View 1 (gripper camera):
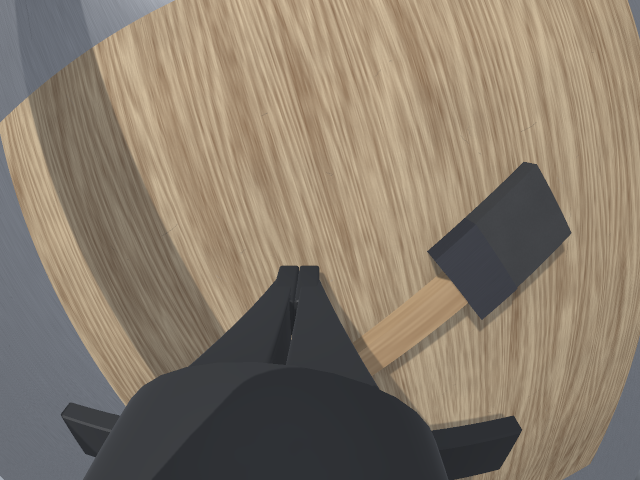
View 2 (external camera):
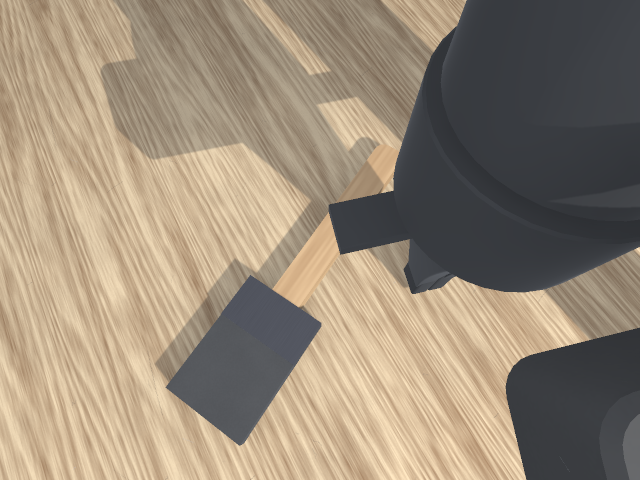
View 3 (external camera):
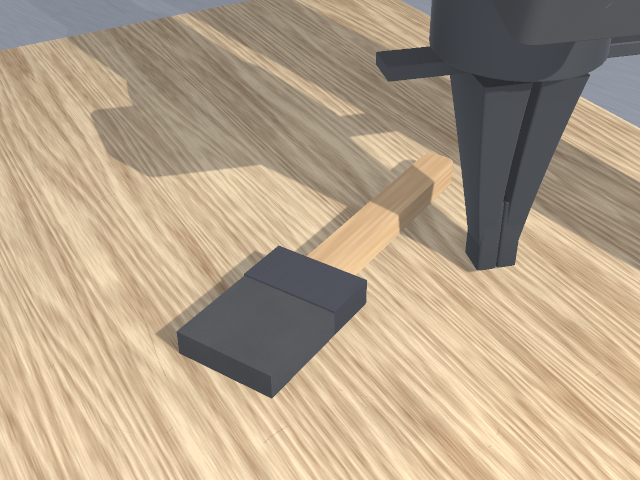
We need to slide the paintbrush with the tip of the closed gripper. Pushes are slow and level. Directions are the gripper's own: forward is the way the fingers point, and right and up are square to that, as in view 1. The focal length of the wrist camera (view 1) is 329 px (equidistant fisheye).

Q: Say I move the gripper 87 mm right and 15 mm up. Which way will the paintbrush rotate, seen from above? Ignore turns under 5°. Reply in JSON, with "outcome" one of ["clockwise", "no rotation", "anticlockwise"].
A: {"outcome": "clockwise"}
